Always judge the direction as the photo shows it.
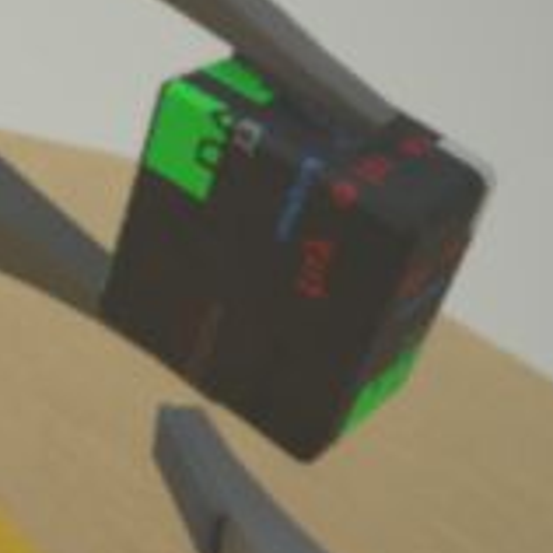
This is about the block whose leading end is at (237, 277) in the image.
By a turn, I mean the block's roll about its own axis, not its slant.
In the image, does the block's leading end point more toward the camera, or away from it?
toward
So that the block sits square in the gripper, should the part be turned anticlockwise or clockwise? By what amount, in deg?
7 degrees clockwise
